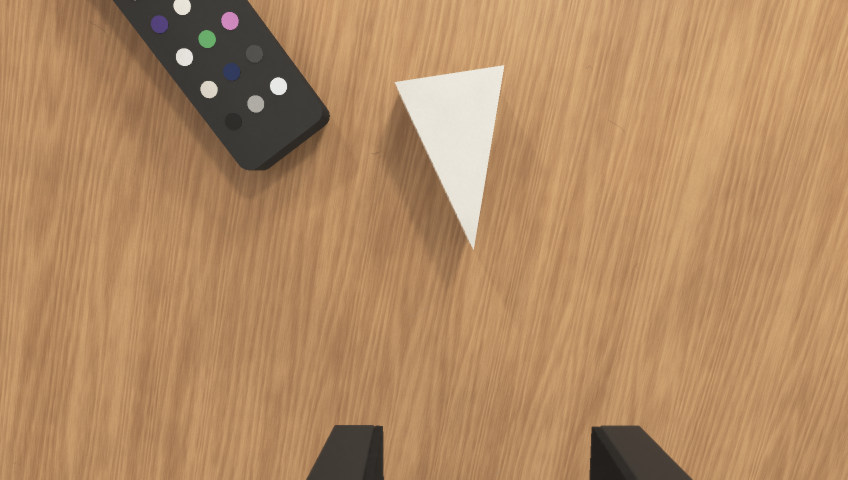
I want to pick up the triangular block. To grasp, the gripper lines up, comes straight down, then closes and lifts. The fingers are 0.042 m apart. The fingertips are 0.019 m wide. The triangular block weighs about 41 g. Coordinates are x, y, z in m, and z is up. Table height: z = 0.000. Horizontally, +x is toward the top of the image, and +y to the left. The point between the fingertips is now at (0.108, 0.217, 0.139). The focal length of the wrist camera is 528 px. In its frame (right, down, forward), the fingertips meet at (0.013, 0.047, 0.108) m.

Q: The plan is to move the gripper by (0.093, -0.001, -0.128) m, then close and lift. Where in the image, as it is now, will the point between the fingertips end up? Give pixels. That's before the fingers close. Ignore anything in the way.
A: (459, 93)

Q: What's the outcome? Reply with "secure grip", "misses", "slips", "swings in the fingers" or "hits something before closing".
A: hits something before closing
